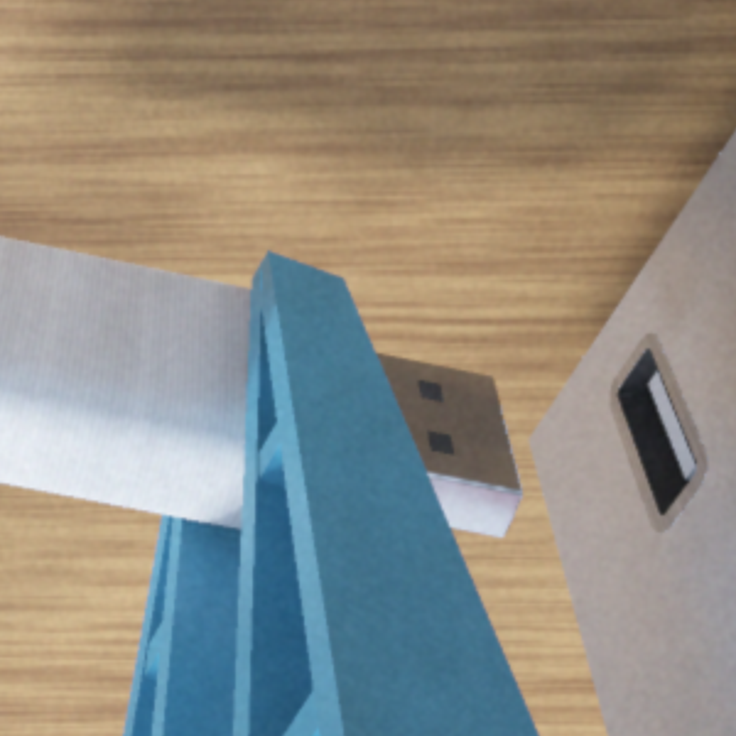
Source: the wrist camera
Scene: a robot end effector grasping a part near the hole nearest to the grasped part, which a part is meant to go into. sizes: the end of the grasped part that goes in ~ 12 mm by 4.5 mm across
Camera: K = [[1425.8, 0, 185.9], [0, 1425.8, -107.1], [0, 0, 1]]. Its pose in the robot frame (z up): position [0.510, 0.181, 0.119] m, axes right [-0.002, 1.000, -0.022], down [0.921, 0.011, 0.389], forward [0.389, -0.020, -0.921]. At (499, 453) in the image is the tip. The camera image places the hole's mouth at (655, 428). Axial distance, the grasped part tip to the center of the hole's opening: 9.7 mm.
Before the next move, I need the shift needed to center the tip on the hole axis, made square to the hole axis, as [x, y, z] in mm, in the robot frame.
[-5.9, 2.5, -0.6]
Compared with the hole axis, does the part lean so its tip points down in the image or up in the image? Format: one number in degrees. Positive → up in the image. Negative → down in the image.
7
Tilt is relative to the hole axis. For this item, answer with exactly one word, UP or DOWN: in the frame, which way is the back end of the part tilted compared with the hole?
DOWN
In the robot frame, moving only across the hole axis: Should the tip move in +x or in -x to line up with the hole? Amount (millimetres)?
-x, 6 mm
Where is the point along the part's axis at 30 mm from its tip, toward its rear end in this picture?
(108, 374)
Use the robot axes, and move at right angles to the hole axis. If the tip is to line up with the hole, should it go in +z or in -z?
-z
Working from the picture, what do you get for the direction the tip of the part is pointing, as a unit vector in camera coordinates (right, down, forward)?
[0.97, 0.22, 0.07]
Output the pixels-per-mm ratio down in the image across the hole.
13.9
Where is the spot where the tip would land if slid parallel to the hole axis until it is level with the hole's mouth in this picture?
(614, 494)
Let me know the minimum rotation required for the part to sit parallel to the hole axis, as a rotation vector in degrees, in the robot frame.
[0, 0, -9]
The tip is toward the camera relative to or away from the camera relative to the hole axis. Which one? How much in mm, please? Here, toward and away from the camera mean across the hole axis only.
away, 3 mm
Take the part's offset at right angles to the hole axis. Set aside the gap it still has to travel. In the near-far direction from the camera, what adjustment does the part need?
Move it nearer the camera.
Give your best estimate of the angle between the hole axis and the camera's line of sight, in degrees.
59 degrees
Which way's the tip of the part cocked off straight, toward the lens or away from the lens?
Toward
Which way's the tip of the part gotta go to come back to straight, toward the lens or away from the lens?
Away
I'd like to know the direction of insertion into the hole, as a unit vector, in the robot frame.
[0.38, 0.92, 0.00]
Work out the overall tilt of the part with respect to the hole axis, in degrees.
9 degrees
